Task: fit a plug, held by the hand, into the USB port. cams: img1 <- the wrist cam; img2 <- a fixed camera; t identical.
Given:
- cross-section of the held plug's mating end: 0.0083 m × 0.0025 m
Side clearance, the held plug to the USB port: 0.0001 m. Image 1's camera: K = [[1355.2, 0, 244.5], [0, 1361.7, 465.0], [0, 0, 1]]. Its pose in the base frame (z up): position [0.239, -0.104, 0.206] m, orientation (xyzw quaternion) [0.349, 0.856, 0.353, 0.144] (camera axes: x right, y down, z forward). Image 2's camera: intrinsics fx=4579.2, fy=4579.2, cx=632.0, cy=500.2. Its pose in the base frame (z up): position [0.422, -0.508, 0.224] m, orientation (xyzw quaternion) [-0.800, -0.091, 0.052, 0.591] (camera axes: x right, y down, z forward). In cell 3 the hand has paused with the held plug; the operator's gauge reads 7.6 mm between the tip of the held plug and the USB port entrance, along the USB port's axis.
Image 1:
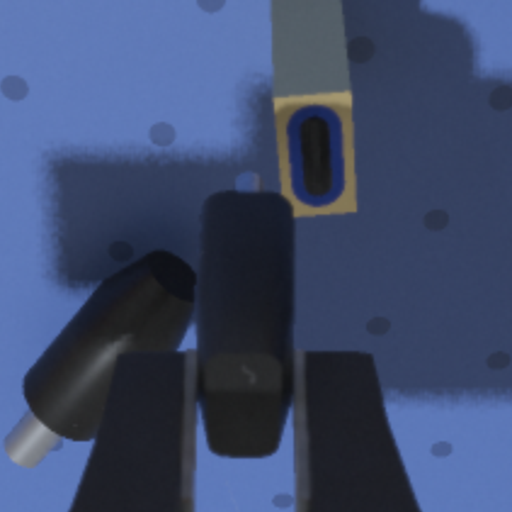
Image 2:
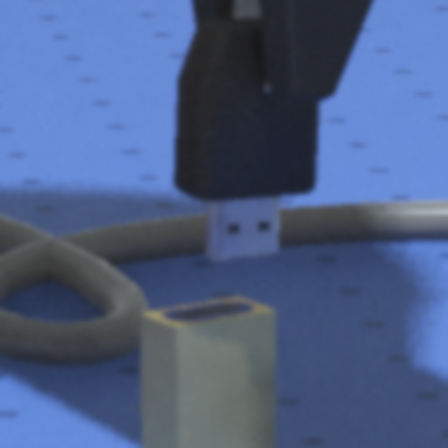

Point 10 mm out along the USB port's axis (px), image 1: (320,219)
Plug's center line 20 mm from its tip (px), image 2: (249,70)
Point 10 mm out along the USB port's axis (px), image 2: (208,221)
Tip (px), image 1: (249,209)
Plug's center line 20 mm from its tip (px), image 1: (244,363)
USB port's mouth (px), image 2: (208,311)
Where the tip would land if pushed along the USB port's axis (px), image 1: (248,162)
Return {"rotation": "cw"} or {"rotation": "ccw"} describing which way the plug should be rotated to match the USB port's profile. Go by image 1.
{"rotation": "ccw"}
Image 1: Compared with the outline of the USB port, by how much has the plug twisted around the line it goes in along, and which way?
Clockwise, 6°.
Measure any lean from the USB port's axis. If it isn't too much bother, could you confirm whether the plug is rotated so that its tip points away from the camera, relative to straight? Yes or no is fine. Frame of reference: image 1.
No
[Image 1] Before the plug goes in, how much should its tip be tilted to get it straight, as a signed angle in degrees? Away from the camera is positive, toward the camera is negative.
+2°
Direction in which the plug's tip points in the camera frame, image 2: [-0.07, 0.95, 0.29]
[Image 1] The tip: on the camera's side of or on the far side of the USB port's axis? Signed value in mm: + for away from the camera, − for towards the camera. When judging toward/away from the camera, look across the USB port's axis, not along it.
0
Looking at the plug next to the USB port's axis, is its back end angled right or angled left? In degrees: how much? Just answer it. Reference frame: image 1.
Left, 1°
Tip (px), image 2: (241,255)
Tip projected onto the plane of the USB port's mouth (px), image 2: (241,324)
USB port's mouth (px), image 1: (316,156)
